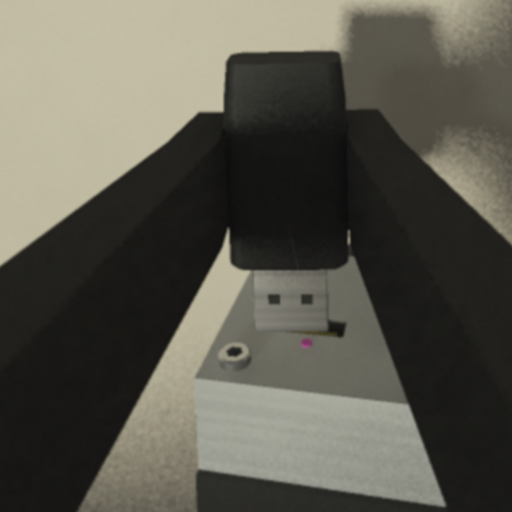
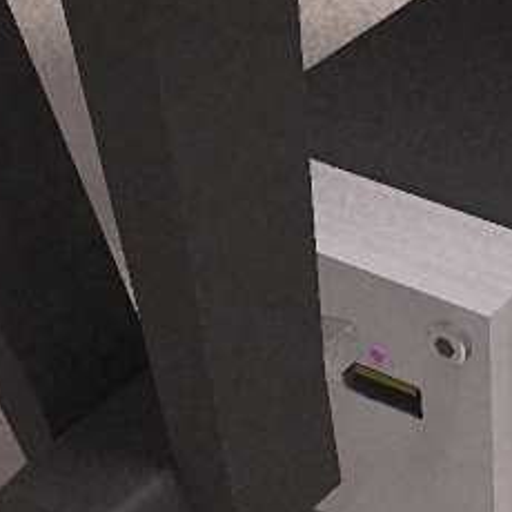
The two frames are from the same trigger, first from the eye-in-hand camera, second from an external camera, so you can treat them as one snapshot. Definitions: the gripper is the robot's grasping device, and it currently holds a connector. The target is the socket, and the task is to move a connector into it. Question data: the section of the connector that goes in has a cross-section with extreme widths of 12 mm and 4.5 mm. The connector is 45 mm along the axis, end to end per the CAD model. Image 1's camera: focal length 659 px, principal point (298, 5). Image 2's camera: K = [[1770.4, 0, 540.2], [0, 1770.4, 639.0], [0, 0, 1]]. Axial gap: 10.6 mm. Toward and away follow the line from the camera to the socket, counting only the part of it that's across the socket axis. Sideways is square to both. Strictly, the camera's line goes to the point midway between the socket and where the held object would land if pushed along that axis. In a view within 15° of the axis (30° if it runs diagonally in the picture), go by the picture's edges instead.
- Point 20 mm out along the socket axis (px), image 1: (309, 226)
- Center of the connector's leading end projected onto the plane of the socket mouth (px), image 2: (374, 286)
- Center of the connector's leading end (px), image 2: (321, 329)
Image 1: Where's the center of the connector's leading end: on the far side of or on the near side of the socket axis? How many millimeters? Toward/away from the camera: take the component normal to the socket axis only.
Near side, 15.3 mm
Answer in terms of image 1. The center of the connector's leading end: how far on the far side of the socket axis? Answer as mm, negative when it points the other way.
-15.3
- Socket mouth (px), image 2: (381, 388)
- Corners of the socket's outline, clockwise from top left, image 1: (282, 314), (347, 321), (343, 338), (276, 330)
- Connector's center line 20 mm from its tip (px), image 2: (213, 418)
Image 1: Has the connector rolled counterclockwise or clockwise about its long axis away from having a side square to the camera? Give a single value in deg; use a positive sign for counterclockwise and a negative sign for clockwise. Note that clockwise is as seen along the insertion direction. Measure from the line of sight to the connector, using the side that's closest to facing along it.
-3
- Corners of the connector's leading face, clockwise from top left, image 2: (279, 304), (357, 321), (365, 354), (288, 336)
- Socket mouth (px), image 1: (312, 326)
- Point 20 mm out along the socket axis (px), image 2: (284, 473)
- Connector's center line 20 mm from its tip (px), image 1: (288, 208)
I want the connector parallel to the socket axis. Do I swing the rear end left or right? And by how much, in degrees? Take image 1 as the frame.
0 degrees
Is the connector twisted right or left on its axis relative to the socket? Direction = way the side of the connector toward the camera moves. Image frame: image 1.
Right
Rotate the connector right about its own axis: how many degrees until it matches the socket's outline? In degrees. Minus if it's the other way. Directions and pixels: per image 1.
-10
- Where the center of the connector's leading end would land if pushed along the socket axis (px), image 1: (293, 382)
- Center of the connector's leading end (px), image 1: (292, 323)
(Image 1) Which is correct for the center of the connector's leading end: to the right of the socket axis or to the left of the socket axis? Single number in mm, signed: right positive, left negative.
-3.5
